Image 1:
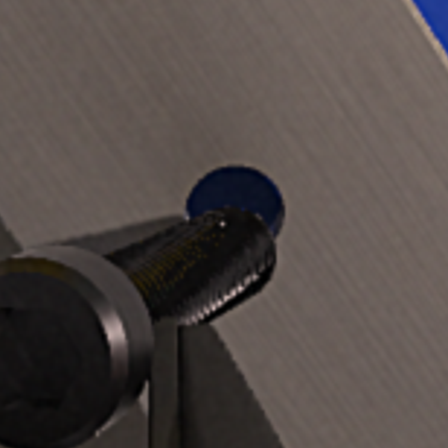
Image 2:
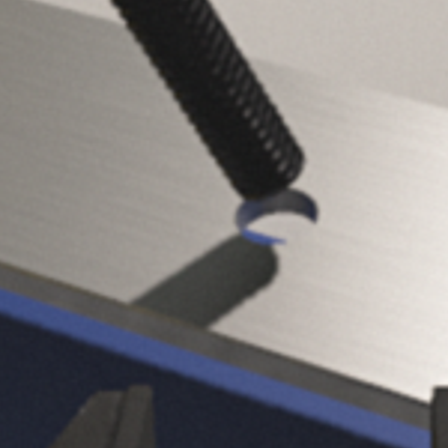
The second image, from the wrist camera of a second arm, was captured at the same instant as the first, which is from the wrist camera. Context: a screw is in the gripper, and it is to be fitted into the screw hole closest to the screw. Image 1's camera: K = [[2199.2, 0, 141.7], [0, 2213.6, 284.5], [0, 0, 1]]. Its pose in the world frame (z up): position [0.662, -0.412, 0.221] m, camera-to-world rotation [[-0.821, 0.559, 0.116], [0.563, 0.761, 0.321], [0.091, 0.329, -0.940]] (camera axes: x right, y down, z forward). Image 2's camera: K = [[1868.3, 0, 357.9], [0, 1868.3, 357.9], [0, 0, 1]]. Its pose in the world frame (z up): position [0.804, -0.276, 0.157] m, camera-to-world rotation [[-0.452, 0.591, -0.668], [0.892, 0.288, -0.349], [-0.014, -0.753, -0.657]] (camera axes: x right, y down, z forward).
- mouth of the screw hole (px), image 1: (234, 212)
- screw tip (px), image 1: (232, 252)
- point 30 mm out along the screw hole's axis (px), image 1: (251, 362)
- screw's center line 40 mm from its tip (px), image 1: (73, 335)
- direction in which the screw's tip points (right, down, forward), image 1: [0.30, -0.15, 0.94]
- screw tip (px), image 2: (271, 175)
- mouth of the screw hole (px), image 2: (276, 215)
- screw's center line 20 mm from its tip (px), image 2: (170, 16)
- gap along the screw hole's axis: 6 mm
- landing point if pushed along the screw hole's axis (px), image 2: (277, 222)
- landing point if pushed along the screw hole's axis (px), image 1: (229, 224)
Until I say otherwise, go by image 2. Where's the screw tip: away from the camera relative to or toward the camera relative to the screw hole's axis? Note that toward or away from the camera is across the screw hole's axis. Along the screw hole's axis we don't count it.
toward
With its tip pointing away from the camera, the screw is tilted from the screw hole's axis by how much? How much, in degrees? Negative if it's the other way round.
-6
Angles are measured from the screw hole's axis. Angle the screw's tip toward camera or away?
away
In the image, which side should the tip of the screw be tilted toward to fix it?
Left
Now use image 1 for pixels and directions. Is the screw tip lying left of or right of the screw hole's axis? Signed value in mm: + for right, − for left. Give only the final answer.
-1
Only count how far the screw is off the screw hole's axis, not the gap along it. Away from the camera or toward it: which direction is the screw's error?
Away from the camera.
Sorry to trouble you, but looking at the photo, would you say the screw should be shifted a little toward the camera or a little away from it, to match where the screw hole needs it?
toward
